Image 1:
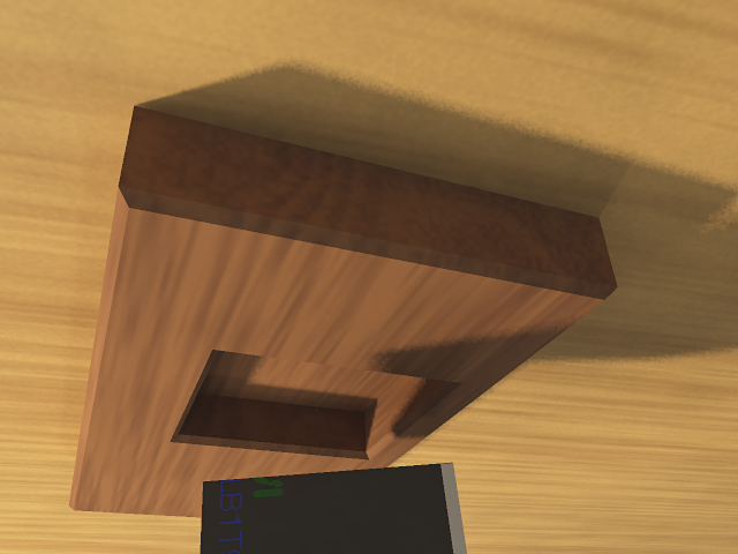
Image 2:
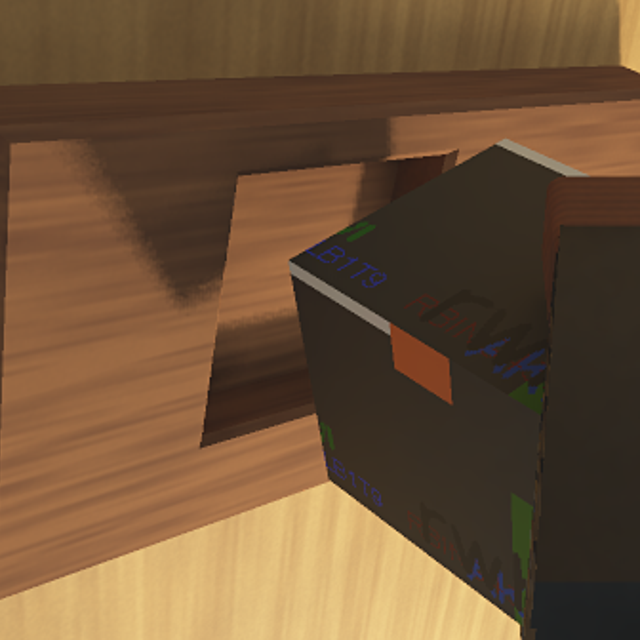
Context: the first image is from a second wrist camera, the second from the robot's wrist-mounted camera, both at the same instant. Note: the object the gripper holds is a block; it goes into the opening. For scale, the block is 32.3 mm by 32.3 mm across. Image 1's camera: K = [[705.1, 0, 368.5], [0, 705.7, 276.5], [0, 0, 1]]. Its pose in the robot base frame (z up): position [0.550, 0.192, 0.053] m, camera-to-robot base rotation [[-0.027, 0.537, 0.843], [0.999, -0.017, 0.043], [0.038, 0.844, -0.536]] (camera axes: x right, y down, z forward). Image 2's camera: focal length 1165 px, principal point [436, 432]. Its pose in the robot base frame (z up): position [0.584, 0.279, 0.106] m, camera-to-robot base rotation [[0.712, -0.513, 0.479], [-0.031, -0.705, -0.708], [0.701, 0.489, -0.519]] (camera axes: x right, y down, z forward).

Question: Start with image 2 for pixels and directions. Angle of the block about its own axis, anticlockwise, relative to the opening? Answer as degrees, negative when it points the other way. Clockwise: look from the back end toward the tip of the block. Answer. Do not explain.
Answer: 20.3

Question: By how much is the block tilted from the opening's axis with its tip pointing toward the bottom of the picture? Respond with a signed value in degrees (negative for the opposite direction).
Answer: 1.1

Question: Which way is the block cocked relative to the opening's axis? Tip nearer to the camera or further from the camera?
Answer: Further

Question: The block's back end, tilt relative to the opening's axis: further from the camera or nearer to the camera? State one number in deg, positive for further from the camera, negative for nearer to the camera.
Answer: -2.6
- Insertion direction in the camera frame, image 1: [-0.04, -0.84, 0.54]
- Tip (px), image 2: [414, 312]
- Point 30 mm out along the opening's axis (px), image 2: [504, 408]
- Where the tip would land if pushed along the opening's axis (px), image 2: [337, 264]
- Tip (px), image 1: [332, 506]
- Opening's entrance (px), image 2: [332, 295]

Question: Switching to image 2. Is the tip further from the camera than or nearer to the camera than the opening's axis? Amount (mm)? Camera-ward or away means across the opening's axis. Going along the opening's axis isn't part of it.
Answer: 2.3 mm nearer
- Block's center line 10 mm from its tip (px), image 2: [473, 348]
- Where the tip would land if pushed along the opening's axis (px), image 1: [331, 417]

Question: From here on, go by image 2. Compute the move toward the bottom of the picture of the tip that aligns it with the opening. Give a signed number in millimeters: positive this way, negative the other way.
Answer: 3.6

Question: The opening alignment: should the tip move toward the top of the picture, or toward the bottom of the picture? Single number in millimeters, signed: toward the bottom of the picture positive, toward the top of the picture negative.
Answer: 3.6
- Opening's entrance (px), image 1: [305, 414]
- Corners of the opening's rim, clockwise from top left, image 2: [244, 179], [451, 157], [399, 382], [207, 439]
